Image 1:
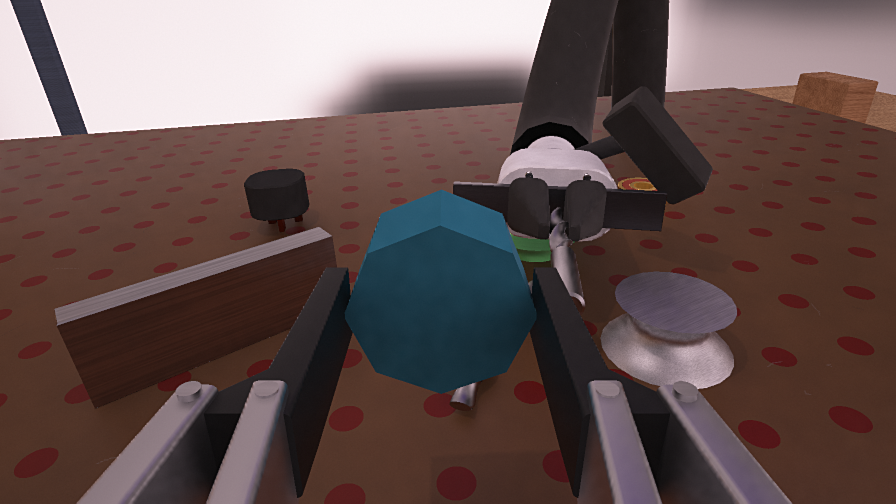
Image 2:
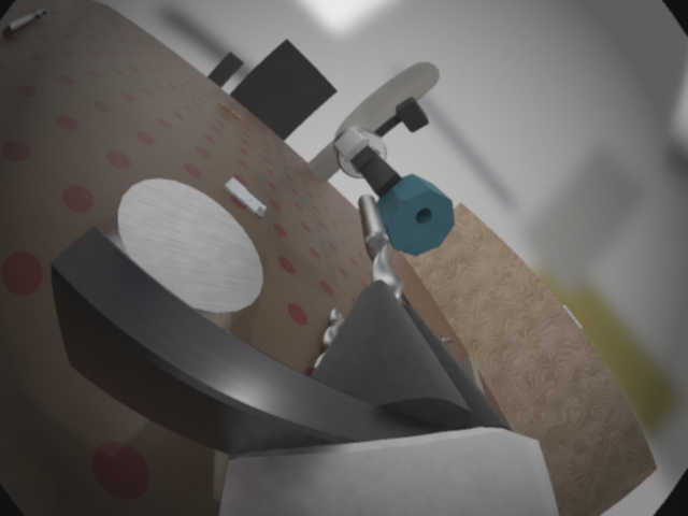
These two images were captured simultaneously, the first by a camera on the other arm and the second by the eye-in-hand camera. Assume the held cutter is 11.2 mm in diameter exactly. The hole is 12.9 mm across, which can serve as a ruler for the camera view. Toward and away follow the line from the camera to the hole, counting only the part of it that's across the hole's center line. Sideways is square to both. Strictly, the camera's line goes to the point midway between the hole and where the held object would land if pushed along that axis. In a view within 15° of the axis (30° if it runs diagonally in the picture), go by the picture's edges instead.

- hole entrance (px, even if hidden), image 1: (460, 255)
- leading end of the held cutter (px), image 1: (569, 307)
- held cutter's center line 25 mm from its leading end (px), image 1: (565, 279)
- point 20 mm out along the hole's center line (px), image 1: (459, 233)
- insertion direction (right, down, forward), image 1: [0.00, 0.41, -0.91]
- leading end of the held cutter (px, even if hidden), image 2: (366, 201)
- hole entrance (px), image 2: (423, 216)
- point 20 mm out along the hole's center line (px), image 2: (436, 231)
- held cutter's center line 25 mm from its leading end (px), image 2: (371, 219)
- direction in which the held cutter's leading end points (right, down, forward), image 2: [0.00, -0.54, 0.84]
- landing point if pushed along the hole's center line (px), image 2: (365, 200)
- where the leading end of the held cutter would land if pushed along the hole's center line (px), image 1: (571, 310)

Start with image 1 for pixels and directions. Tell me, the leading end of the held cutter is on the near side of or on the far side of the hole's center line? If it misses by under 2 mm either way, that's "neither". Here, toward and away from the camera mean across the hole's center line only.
far side

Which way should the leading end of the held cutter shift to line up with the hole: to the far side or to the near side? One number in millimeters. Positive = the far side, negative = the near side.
-31.7

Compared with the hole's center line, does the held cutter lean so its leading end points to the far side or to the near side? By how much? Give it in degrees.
6° to the near side

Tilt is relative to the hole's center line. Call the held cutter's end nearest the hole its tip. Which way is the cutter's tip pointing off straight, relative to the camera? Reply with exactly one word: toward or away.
toward

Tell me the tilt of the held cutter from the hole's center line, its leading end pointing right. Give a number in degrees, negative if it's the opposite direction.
-8
